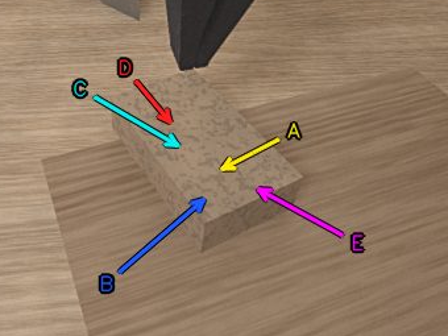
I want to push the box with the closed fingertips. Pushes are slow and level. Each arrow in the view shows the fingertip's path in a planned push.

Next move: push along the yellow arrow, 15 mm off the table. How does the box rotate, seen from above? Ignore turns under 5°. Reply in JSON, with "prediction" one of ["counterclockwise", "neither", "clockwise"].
{"prediction": "clockwise"}
